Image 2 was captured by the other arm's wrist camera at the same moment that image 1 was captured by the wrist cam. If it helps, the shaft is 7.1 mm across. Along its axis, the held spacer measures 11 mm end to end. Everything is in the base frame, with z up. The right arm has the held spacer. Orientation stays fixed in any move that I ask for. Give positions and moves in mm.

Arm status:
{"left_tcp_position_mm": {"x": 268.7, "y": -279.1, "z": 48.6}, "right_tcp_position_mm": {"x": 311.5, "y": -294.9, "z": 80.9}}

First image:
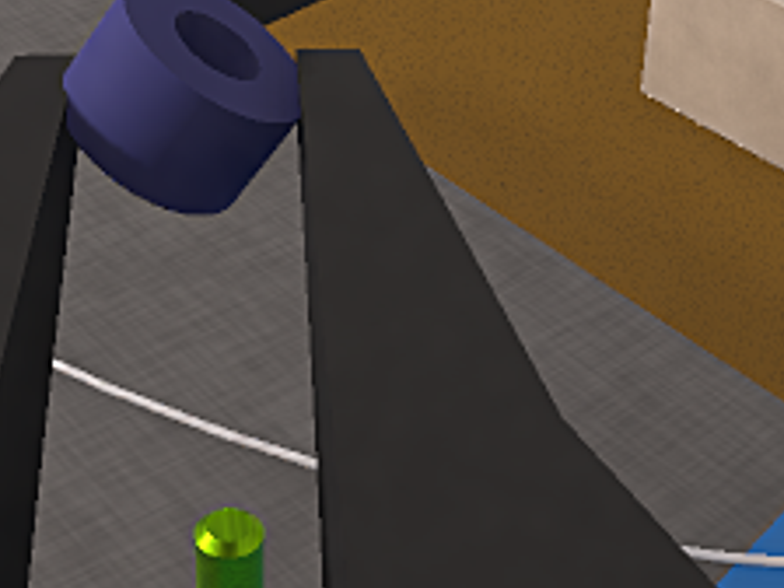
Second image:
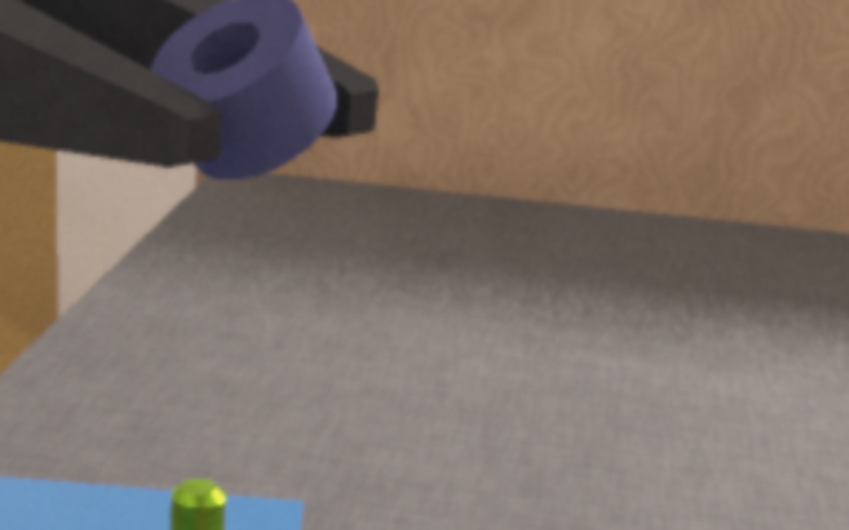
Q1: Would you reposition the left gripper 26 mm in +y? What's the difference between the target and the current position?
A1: {"x": 0.0, "y": 26.0, "z": 0.0}
